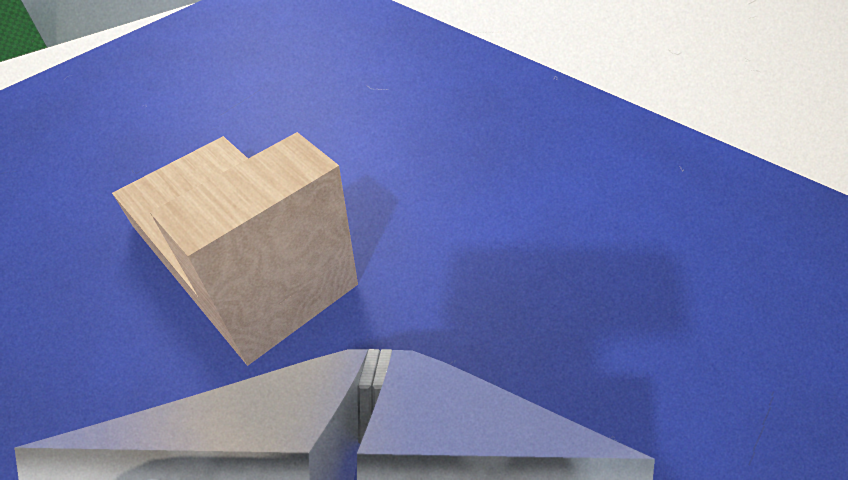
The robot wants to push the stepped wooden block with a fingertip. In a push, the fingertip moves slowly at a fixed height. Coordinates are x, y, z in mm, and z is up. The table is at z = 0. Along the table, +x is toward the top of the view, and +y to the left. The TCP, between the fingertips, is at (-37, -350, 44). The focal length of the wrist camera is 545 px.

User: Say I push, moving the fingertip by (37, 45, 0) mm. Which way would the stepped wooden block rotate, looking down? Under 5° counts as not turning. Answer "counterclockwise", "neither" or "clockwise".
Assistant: clockwise

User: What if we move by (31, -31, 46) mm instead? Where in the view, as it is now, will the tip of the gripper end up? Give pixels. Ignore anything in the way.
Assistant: (539, 110)

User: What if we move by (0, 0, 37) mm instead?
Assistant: (366, 271)

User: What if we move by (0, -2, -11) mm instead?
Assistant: (390, 395)

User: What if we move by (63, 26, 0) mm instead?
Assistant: (300, 171)
